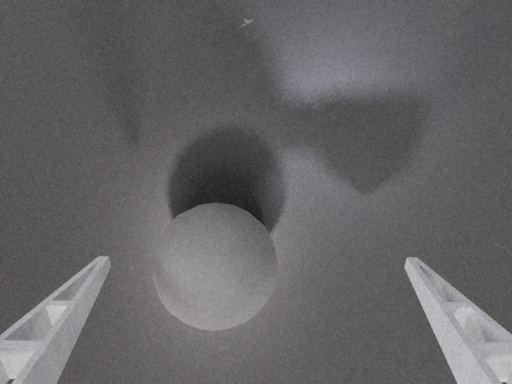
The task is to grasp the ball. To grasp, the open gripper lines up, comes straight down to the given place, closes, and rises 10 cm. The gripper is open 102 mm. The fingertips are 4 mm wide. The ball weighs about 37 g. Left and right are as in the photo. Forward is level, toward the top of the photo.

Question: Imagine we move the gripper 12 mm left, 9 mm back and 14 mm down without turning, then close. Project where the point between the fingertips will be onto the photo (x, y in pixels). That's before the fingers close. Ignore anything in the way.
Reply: (227, 259)

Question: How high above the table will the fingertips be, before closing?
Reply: 27 mm

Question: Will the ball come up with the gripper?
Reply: Yes
